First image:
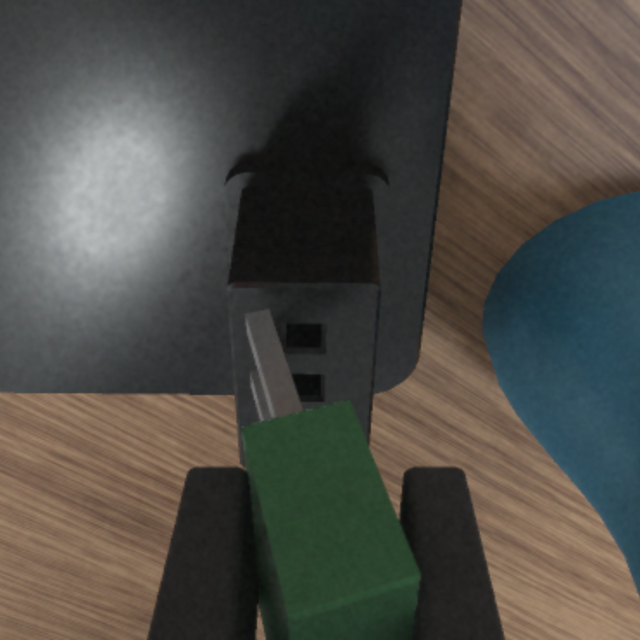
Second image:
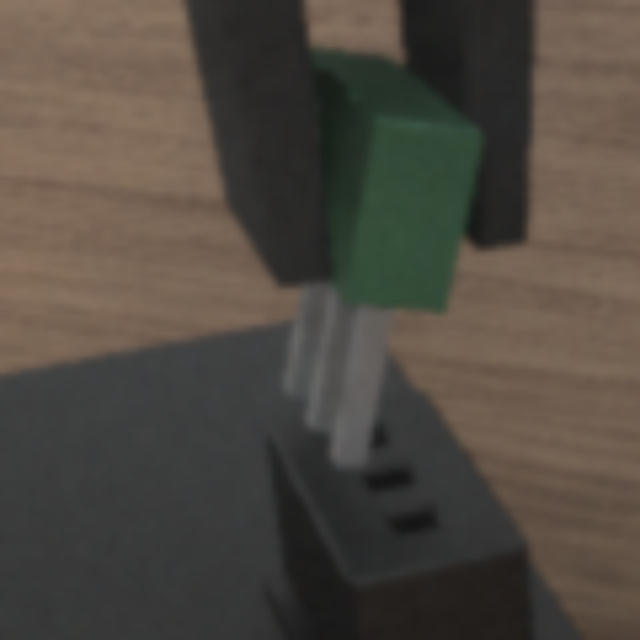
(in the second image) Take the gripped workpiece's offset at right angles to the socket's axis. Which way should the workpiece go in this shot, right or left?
It should go right.

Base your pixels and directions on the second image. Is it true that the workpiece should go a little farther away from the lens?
No

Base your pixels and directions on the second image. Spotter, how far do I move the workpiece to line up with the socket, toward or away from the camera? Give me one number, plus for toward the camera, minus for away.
+5 mm

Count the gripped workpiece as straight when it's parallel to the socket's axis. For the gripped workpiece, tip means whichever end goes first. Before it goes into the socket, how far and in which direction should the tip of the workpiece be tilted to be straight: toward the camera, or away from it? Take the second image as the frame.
6.8° away from the camera

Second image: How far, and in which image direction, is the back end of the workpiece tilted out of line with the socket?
15.6° to the right

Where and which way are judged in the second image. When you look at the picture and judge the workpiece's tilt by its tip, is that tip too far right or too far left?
The tip is too far left.

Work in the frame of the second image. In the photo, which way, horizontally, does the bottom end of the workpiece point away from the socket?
Left
